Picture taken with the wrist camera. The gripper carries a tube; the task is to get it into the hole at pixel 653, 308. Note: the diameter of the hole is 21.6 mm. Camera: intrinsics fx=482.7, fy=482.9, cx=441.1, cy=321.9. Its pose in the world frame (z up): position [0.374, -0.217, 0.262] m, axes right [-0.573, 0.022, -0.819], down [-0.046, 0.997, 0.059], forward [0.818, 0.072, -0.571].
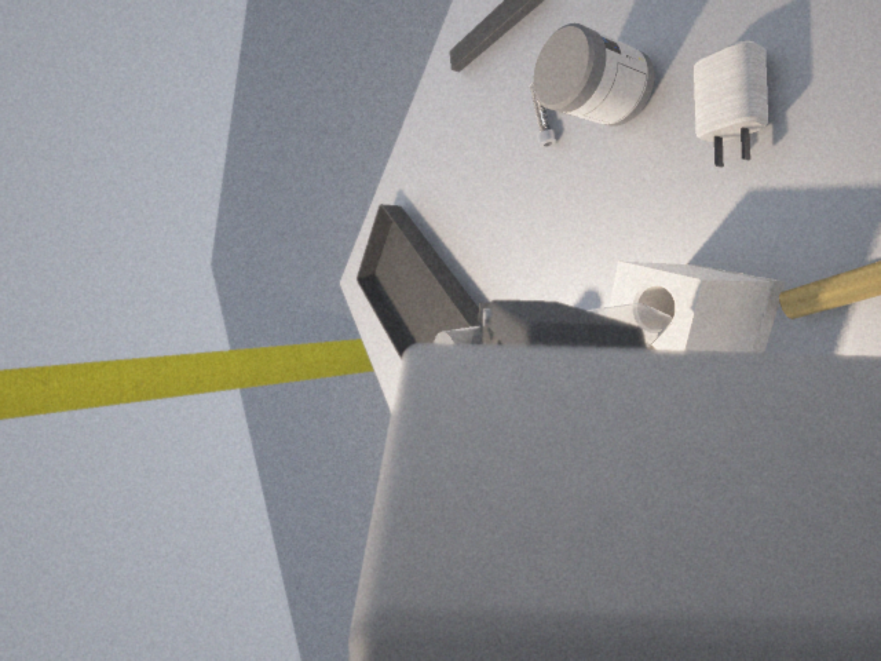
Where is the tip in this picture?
(667, 320)

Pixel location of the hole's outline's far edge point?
(635, 308)

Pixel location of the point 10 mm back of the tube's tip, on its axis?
(652, 323)

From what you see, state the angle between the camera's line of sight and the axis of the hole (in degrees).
38°

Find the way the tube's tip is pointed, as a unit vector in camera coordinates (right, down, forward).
[0.89, -0.12, 0.43]

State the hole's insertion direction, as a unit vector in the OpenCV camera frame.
[0.88, -0.03, 0.47]

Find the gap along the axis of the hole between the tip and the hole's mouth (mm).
10 mm

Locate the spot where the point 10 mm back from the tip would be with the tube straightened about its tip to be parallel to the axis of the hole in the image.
(652, 321)

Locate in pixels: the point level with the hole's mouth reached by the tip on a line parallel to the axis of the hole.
(682, 320)

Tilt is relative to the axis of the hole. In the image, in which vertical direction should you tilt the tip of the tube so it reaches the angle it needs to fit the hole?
Down

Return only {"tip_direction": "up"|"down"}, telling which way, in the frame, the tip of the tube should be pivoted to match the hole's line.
{"tip_direction": "down"}

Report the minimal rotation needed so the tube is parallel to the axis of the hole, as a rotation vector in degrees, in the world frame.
[6, -2, -1]

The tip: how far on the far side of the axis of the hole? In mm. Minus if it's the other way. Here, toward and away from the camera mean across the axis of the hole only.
-15

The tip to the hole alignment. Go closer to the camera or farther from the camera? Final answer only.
farther

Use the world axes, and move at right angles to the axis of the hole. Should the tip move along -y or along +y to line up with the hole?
-y

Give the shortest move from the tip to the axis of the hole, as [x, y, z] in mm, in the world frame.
[15.4, -5.1, -1.9]

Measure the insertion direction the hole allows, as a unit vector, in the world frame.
[-0.12, 0.03, -0.99]

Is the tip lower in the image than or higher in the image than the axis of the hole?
lower

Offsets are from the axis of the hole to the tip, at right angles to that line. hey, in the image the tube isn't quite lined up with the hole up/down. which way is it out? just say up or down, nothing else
down

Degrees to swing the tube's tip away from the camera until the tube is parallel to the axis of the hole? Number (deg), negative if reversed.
3
